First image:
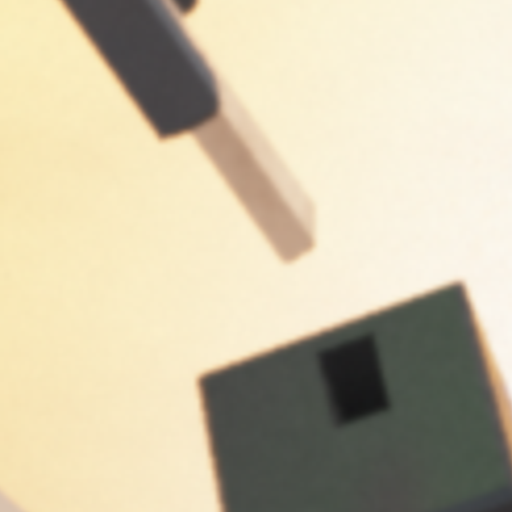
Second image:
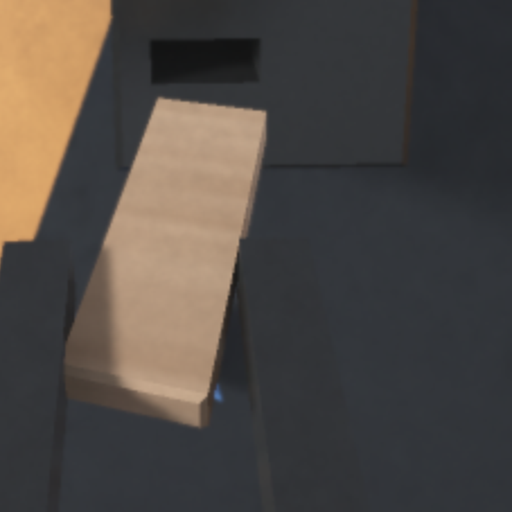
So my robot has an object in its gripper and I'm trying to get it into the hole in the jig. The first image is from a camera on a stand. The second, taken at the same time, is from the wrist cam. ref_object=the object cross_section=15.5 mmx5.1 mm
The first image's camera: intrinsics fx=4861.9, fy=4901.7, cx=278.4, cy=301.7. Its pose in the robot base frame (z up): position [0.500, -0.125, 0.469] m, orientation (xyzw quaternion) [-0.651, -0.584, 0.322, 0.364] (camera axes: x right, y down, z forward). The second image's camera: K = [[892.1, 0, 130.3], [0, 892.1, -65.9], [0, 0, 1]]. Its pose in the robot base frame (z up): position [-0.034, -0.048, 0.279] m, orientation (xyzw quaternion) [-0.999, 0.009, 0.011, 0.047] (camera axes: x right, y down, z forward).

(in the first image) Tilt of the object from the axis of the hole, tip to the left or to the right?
right
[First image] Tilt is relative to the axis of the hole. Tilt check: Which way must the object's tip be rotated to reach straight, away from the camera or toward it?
The tip must be rotated 16° away from the camera.
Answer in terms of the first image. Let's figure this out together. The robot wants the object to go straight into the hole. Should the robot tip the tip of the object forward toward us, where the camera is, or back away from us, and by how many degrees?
Back away from us, 16 degrees.
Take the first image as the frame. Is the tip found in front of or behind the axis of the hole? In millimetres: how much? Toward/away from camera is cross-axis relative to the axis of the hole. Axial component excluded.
0.3 mm behind
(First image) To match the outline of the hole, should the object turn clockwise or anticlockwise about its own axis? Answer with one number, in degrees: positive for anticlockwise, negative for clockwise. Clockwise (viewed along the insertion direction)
0
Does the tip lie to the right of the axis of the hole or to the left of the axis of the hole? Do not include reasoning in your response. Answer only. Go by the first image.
right
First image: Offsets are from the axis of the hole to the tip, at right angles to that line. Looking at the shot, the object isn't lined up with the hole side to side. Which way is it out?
Right
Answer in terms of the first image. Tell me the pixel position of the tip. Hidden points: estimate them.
(302, 239)
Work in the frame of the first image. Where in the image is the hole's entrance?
(353, 380)
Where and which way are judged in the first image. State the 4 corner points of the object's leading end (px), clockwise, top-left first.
(291, 229), (314, 214), (315, 249), (290, 264)
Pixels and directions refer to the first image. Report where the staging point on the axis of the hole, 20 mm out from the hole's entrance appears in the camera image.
(302, 258)
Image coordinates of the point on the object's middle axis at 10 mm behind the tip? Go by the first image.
(258, 176)
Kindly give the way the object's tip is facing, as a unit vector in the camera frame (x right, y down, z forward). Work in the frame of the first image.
[0.56, 0.78, 0.26]
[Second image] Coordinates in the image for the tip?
(212, 115)
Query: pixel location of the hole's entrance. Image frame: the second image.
(205, 61)
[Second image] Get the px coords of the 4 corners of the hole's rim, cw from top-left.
(150, 39), (260, 38), (260, 82), (151, 84)
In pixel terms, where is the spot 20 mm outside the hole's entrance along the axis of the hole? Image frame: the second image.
(214, 114)
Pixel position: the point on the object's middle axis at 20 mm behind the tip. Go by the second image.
(183, 218)
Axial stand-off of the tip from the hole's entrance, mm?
22.3 mm
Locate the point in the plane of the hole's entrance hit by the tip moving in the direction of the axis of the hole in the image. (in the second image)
(202, 55)
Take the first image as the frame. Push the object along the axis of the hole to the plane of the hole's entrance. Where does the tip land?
(360, 375)
